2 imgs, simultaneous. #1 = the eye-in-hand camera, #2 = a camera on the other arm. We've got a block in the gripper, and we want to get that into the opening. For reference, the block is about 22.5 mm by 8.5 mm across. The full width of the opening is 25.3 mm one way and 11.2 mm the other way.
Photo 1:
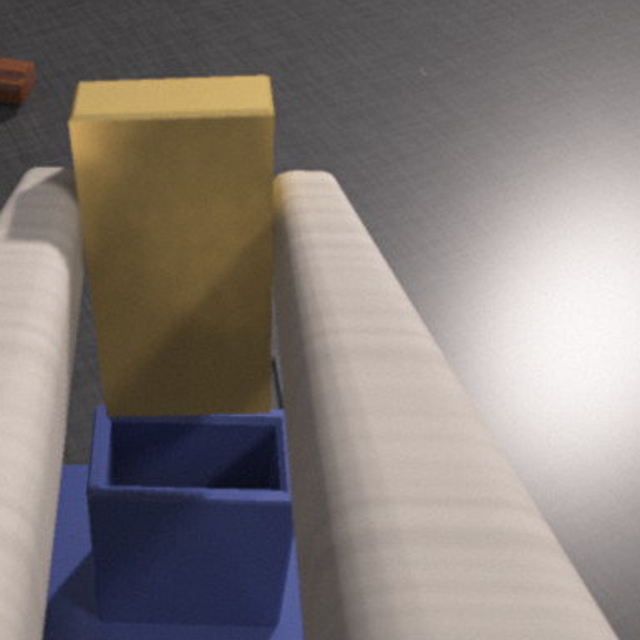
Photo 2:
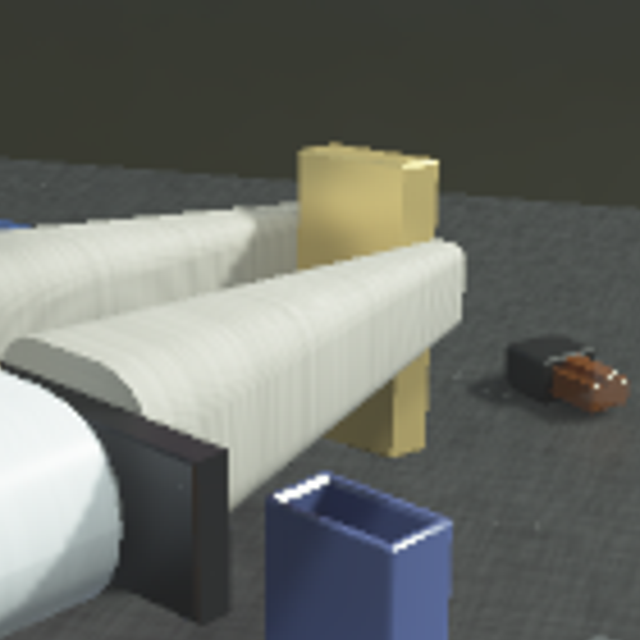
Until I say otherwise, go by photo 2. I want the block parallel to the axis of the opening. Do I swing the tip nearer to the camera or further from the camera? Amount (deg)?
Further, 6.2°
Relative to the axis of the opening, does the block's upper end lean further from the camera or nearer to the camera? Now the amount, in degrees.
Further, 6.2°
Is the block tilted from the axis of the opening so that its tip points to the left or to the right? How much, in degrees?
Left, 1.1°
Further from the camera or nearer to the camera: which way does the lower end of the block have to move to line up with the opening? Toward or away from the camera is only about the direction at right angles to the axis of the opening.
Nearer
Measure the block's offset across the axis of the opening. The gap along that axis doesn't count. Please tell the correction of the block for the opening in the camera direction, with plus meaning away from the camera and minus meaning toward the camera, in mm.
-1.4 mm
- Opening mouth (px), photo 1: (193, 451)
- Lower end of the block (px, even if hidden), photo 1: (188, 394)
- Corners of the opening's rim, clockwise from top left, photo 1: (110, 417), (276, 421), (281, 486), (105, 482)
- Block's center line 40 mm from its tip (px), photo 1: (174, 158)
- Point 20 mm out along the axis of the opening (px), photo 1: (196, 364)
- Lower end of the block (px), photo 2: (357, 441)
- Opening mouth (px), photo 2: (356, 508)
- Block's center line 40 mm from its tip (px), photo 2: (366, 207)
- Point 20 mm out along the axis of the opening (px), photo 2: (358, 401)
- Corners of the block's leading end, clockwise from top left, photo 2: (297, 432), (326, 423), (419, 450), (391, 459)
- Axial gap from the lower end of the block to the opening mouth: 12.1 mm
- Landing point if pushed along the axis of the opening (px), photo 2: (356, 504)
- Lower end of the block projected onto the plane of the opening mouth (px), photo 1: (186, 445)
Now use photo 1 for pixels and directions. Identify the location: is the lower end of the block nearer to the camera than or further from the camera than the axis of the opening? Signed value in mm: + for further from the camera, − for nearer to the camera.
+1.0
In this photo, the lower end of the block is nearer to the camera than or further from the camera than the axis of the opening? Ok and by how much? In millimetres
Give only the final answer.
Further, 1.0 mm
